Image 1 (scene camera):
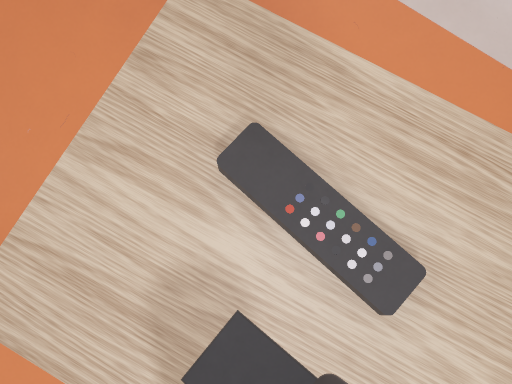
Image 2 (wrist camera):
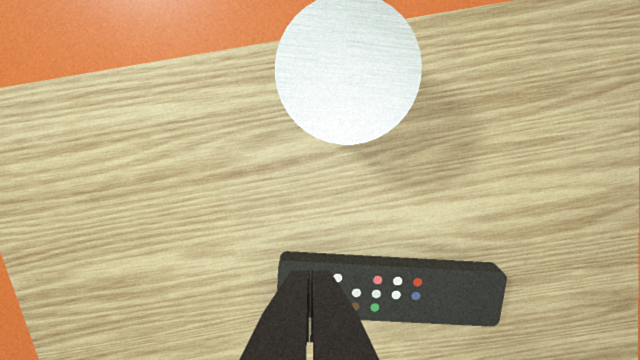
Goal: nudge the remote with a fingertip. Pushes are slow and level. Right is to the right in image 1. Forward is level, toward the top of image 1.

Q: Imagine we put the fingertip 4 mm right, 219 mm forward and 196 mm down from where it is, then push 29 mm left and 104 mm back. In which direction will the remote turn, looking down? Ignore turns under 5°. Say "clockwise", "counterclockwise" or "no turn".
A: counterclockwise
